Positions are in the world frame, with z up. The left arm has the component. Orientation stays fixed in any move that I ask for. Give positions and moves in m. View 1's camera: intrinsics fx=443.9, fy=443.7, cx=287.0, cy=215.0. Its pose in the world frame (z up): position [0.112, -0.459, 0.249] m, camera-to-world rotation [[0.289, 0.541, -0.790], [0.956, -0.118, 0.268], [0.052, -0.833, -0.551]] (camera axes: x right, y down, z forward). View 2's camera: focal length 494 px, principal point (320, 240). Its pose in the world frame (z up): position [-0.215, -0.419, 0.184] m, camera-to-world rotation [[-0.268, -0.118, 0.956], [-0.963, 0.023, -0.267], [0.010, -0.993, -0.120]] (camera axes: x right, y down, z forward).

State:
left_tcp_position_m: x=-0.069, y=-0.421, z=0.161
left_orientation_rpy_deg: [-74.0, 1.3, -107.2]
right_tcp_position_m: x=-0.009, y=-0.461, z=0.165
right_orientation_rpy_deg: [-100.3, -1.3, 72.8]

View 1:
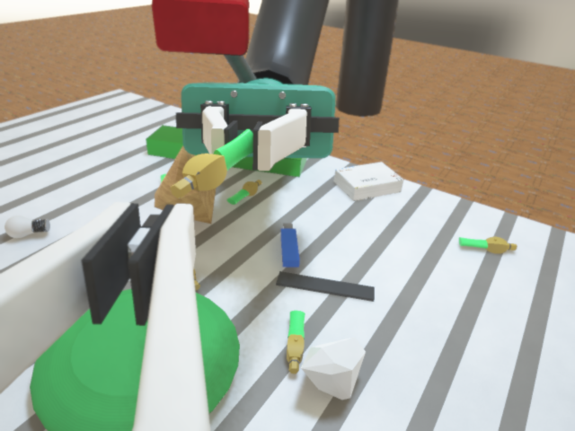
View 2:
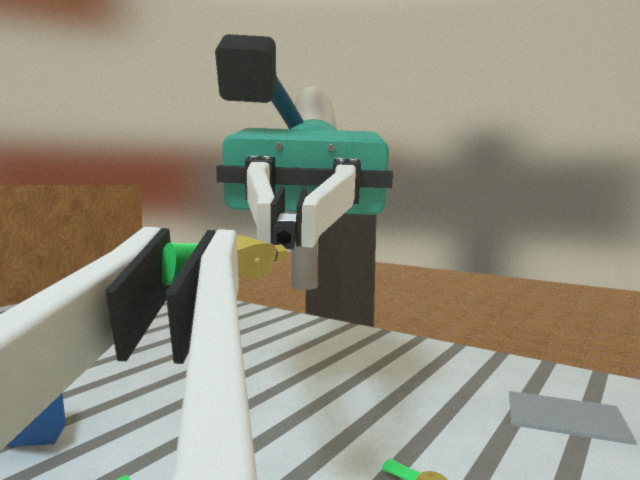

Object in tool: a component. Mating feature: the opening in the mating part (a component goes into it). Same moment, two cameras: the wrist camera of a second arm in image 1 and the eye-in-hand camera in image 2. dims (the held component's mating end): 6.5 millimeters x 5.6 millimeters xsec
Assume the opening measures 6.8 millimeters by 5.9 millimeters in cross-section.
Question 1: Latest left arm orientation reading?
[-74.0, 1.3, -107.2]
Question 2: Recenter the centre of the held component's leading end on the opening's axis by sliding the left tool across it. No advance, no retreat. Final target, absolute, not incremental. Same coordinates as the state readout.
x=-0.068, y=-0.419, z=0.158
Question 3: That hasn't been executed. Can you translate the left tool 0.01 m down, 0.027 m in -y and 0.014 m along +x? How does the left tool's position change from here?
x=0.014, y=-0.027, z=-0.010
